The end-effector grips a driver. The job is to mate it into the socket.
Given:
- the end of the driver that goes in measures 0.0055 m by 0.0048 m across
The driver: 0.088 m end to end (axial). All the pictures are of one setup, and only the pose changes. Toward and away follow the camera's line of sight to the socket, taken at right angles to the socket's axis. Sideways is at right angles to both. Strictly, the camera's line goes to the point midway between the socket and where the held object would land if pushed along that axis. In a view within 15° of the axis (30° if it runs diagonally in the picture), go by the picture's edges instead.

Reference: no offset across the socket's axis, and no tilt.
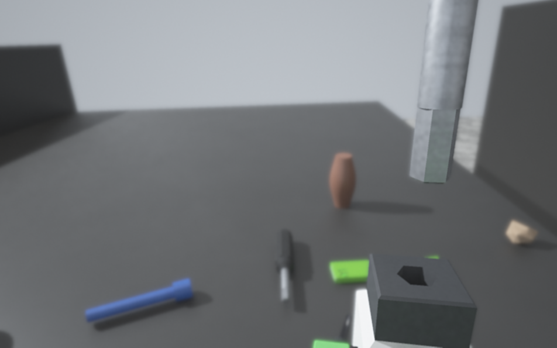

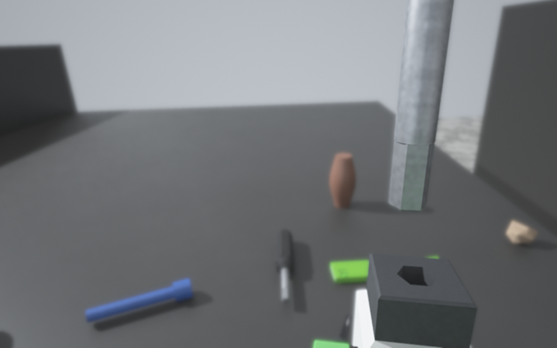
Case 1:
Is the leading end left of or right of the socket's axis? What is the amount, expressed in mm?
Left, 2.6 mm

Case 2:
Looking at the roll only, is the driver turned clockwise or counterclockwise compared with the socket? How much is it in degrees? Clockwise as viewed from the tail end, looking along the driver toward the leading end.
0°

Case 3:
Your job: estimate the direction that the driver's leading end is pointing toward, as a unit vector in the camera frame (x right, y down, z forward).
[0.01, 0.95, 0.30]

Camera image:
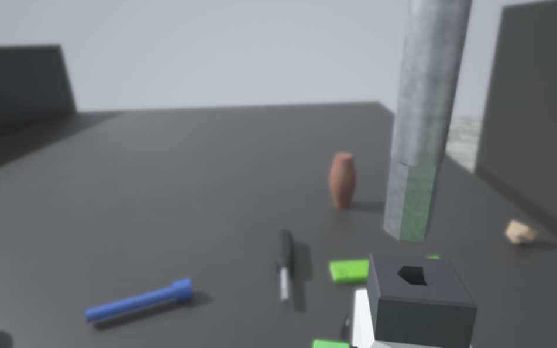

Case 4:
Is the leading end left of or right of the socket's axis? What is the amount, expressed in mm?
Left, 2.0 mm

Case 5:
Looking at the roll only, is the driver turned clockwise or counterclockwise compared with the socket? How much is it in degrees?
Counterclockwise, 2°

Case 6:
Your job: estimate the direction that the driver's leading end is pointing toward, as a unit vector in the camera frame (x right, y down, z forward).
[0.04, 0.91, 0.41]

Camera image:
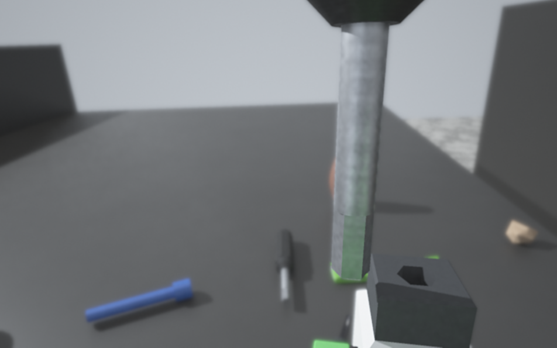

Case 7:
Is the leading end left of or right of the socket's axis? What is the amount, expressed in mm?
Left, 9.5 mm

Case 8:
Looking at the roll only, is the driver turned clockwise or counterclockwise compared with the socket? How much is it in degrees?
0°

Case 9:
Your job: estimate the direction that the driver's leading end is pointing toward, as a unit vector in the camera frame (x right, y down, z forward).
[0.01, 0.95, 0.30]

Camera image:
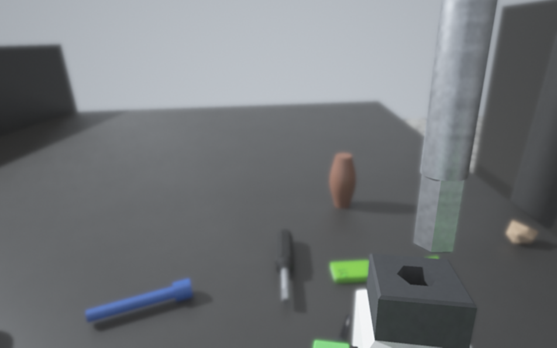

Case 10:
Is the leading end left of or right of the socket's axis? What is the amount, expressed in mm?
Right, 1.6 mm

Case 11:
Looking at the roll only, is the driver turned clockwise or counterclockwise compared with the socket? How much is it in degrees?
Counterclockwise, 8°

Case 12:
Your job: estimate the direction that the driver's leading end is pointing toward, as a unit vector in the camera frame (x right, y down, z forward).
[0.01, 0.95, 0.30]

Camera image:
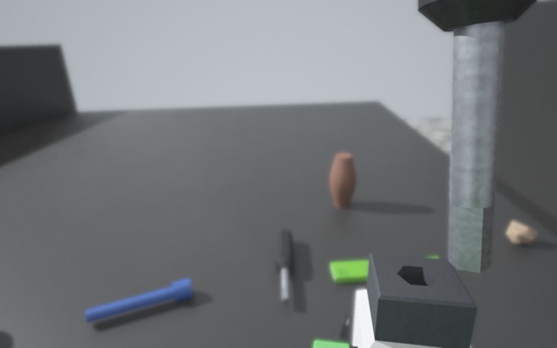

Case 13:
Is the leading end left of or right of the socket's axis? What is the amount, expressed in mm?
Right, 6.6 mm

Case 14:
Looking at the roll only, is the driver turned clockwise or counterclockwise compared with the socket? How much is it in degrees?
Clockwise, 19°

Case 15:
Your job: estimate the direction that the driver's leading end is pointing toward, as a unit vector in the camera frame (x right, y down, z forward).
[0.10, 0.97, 0.24]

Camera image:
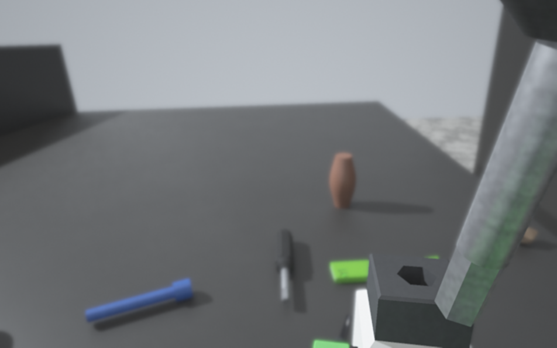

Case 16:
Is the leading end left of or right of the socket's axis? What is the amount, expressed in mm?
Right, 5.5 mm

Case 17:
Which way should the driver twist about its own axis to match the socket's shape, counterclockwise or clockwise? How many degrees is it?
Counterclockwise, 13°

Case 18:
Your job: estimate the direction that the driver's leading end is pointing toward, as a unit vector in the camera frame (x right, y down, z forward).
[-0.03, 0.87, 0.50]

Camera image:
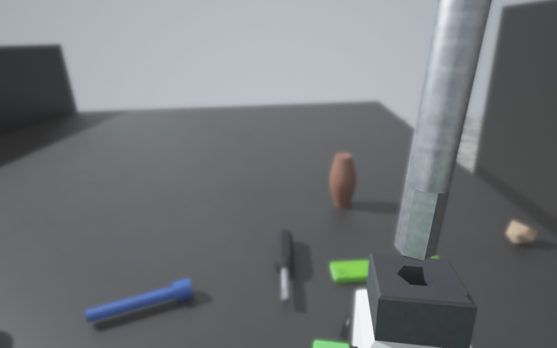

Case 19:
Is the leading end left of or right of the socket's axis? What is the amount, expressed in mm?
Left, 0.8 mm

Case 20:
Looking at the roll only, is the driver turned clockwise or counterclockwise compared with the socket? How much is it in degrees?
Clockwise, 16°

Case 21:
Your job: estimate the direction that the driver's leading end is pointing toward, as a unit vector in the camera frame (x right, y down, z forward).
[-0.05, 0.95, 0.31]
